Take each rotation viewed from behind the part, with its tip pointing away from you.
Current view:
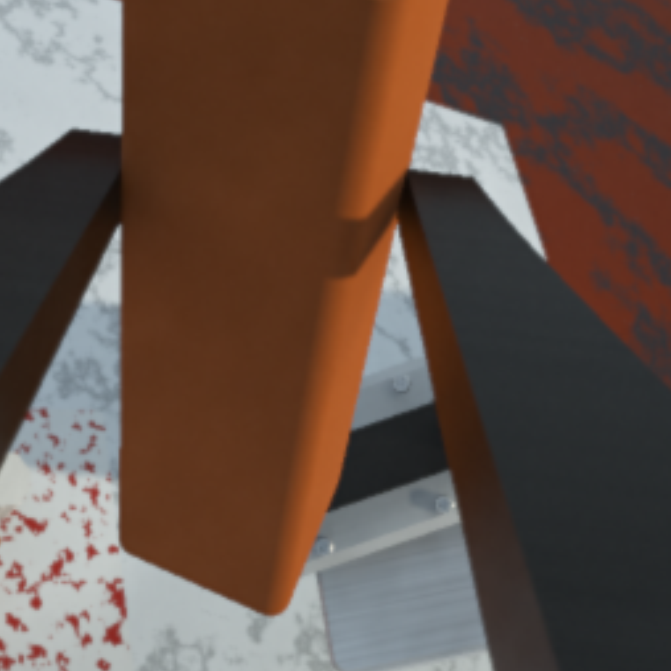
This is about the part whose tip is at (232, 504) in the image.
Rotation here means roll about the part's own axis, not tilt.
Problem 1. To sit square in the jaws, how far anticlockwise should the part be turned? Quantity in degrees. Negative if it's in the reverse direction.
17.3
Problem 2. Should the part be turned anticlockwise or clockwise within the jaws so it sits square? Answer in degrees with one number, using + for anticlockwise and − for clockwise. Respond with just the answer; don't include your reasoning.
17.3
